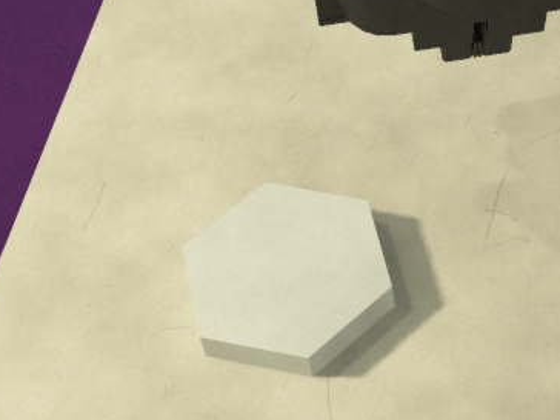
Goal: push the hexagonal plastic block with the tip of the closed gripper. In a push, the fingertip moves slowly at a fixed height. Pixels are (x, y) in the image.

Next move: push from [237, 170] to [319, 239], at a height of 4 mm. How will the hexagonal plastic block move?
It slides, and turns clockwise by about 35° (seen from above).
